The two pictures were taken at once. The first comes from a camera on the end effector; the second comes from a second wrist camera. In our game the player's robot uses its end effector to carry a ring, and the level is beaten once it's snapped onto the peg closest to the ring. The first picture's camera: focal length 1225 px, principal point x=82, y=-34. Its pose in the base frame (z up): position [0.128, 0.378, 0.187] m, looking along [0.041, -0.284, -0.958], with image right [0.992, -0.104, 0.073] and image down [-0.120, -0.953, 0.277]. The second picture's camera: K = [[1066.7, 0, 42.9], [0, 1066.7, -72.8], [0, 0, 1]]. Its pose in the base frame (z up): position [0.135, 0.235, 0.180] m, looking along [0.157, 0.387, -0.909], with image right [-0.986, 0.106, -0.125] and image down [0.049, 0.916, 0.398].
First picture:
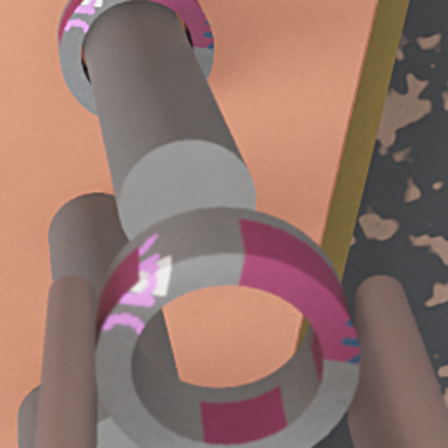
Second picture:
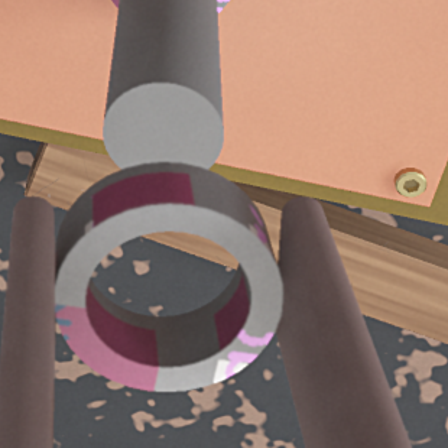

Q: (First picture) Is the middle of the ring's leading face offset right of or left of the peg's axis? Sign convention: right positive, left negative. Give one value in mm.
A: -0.4

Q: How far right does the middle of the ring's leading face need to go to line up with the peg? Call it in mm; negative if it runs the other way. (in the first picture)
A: 0.4

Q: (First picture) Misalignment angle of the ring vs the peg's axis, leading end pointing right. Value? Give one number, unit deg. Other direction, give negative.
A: 7

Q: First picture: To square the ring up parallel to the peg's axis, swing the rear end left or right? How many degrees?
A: right, 7°

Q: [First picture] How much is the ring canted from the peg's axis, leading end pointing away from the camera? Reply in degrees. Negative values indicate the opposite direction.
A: -2

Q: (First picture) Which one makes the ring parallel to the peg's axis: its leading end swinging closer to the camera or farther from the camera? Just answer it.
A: farther
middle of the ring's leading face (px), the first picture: x=219, y=313
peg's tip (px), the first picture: x=187, y=204
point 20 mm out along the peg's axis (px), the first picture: x=220, y=301
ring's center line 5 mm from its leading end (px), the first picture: x=224, y=347
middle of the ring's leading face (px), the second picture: x=162, y=252
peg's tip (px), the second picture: x=162, y=134
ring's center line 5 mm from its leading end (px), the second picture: x=165, y=283
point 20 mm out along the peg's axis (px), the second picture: x=158, y=239
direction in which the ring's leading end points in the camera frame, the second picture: [0.03, -0.34, 0.94]
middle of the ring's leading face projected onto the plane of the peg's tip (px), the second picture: x=166, y=135
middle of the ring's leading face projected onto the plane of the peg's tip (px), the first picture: x=183, y=203
